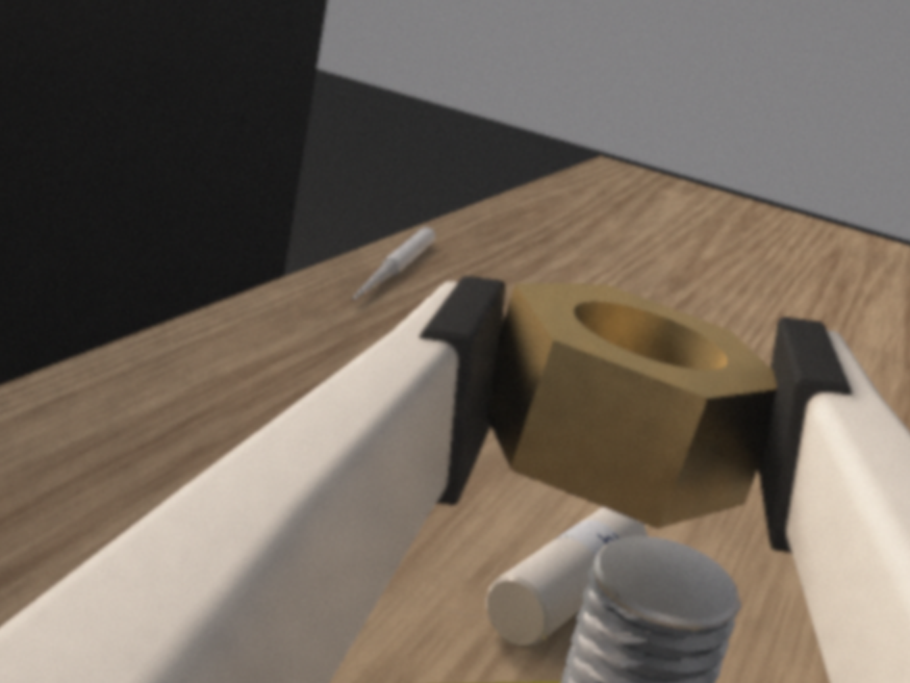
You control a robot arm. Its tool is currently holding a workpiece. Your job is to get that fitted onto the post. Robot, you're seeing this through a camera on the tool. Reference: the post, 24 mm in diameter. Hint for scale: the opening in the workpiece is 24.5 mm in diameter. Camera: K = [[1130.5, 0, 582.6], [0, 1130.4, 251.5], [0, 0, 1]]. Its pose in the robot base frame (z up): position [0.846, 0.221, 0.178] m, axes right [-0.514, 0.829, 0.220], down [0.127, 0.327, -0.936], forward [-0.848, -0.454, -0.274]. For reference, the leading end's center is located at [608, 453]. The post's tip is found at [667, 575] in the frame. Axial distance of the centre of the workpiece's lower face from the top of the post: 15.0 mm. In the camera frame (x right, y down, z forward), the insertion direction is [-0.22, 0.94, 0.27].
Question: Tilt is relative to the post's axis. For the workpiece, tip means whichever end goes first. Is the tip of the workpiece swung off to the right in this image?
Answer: No.
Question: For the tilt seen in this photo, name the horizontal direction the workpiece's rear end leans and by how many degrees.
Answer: Right, 4.6°
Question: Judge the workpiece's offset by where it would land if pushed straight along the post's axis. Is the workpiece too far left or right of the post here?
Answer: left
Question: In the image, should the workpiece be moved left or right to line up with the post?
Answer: Right
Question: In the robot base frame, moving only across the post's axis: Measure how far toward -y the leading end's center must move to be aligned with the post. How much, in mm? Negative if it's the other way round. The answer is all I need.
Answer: -14.3
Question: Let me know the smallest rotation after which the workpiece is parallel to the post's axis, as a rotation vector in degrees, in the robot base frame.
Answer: [3, 5, 0]
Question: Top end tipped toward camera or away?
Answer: away
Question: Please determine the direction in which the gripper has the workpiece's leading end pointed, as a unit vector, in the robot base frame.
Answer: [0.08, -0.05, -1.00]
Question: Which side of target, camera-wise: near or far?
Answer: Far.
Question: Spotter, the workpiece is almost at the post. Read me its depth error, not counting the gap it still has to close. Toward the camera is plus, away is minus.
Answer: -4.2 mm
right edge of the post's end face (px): [736, 595]
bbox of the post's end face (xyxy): [599, 536, 736, 618]
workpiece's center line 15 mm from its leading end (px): [639, 366]
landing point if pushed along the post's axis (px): [587, 537]
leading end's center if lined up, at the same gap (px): [691, 489]
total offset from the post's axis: 14.3 mm
